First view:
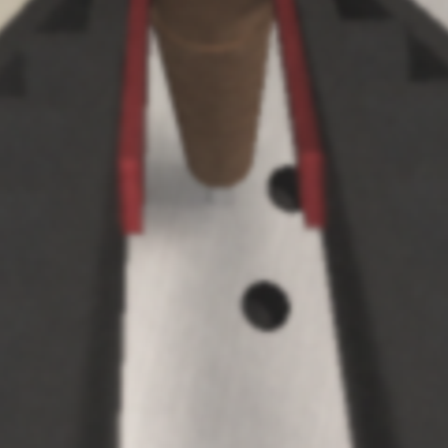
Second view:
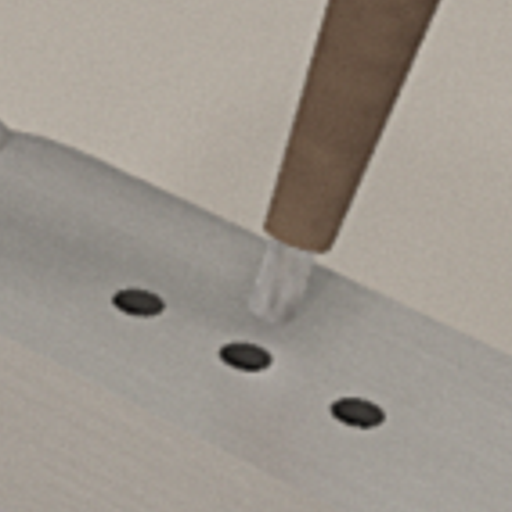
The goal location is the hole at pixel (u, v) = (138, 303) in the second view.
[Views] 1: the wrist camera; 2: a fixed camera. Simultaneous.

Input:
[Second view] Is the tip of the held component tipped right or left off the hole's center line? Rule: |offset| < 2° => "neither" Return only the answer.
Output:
Left
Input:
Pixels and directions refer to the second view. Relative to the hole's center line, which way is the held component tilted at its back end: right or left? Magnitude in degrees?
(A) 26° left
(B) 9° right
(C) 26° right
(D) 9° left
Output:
B
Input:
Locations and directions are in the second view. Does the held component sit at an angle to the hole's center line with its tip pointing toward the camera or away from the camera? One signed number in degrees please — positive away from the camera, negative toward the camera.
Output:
-12
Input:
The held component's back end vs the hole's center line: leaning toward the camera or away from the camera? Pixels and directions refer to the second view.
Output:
Away
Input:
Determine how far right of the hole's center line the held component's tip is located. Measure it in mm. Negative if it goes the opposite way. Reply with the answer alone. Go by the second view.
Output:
11
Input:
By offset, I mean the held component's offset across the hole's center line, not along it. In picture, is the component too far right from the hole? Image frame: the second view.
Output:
Yes
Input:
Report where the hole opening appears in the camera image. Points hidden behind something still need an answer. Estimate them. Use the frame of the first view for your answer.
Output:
(265, 306)
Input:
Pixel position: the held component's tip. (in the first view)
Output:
(221, 186)
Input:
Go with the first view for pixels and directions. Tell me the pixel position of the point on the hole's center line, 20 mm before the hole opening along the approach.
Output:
(328, 248)
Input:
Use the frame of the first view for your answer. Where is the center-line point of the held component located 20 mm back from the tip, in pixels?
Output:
(216, 92)
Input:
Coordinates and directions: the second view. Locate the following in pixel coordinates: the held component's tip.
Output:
(270, 313)
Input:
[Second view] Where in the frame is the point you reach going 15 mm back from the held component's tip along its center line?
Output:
(330, 146)
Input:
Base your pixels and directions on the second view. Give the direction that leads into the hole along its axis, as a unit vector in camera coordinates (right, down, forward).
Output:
[-0.06, 0.86, 0.51]
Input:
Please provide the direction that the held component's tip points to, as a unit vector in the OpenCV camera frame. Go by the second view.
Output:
[-0.26, 0.90, 0.35]
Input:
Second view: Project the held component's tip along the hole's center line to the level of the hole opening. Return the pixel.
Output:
(268, 319)
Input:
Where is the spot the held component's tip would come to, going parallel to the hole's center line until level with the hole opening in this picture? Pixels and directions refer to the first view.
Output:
(219, 188)
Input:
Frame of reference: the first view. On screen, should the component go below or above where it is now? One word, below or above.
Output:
below
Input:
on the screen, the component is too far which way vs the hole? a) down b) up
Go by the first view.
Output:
b
